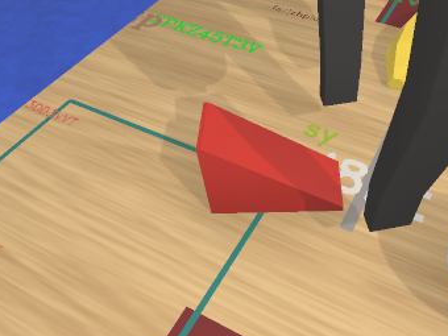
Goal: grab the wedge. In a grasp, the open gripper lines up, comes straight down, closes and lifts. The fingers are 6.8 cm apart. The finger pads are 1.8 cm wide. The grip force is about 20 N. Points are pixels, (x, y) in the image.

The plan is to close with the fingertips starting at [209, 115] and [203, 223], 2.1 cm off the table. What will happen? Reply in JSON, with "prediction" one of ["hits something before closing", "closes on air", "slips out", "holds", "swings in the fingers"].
{"prediction": "holds"}
